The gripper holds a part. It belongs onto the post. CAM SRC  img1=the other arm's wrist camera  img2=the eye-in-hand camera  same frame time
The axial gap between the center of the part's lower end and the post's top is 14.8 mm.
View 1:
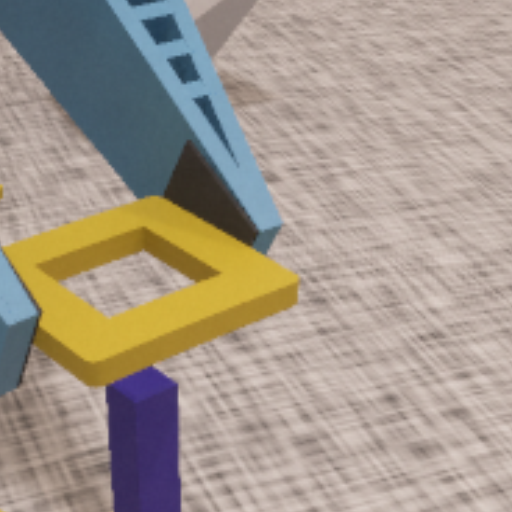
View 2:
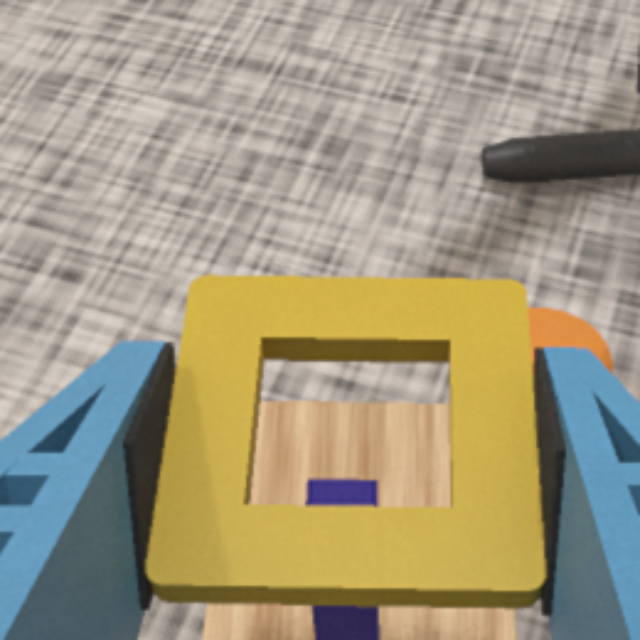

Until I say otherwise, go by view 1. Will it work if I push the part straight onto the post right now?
Yes. It's lined up and straight, so slide it straight on.

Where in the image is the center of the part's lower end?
[127, 294]

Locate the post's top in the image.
[141, 378]

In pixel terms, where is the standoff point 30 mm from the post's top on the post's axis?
[137, 194]

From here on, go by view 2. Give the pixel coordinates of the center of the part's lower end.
[353, 440]

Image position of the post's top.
[340, 507]

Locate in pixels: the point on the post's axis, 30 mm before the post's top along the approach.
[330, 345]

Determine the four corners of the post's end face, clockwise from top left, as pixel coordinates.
[312, 480], [372, 481], [370, 535], [308, 534]

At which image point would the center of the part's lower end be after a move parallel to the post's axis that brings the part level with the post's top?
[356, 511]

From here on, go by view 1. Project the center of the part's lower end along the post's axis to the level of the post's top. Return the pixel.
[130, 381]
